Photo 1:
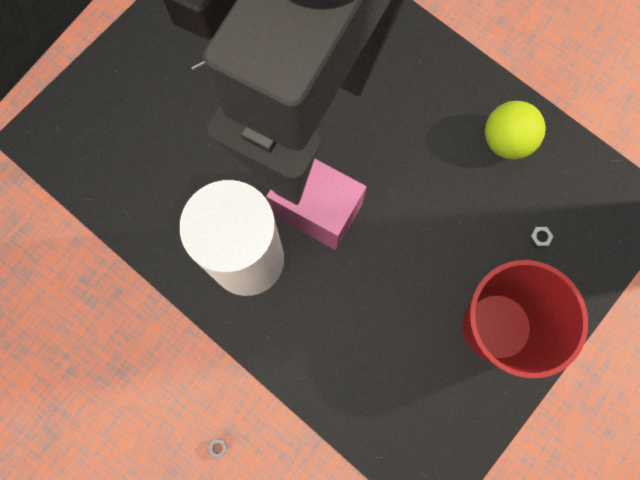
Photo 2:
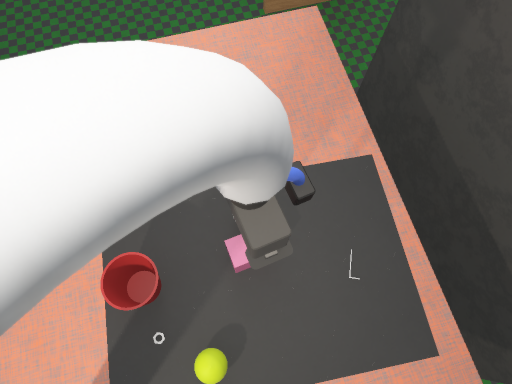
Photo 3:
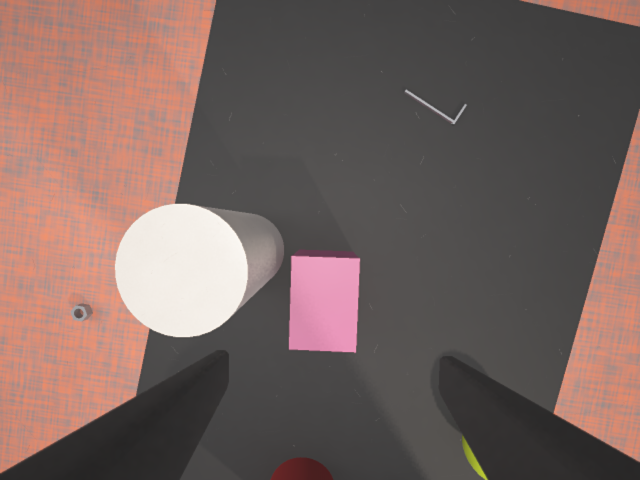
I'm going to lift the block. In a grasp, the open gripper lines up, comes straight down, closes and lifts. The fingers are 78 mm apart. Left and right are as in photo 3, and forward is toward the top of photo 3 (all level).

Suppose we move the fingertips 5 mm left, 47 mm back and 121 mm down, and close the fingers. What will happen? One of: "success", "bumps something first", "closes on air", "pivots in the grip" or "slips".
closes on air

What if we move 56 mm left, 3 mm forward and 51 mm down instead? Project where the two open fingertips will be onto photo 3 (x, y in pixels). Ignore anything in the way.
[157, 317] and [300, 321]
